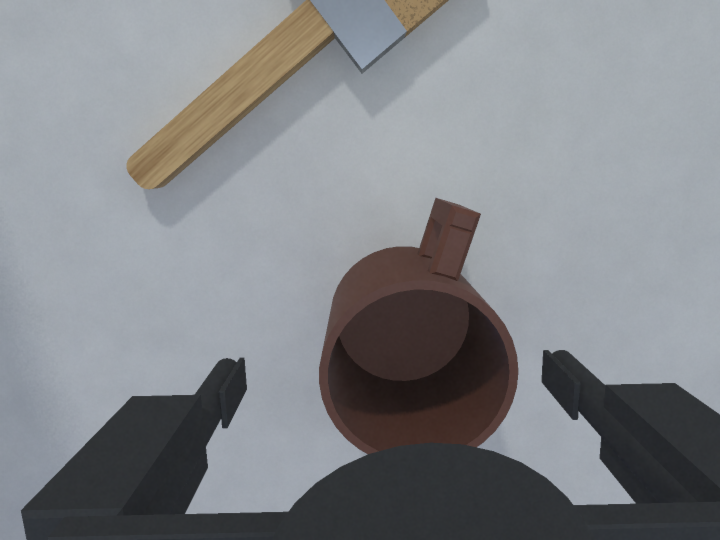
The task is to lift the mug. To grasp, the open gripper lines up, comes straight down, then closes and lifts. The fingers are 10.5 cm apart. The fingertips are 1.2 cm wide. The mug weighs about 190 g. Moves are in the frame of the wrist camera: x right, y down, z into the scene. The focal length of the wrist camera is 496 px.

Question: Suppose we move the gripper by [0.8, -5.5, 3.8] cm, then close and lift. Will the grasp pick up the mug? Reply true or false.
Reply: true

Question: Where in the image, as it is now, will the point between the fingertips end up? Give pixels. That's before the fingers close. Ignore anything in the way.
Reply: [405, 223]

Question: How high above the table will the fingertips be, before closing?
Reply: 4.2 cm

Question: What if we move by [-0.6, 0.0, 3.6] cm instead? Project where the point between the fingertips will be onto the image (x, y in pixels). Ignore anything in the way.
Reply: [374, 352]

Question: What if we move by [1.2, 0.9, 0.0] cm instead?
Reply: [428, 395]

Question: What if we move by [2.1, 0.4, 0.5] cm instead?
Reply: [449, 379]

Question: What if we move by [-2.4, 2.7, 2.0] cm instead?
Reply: [329, 427]
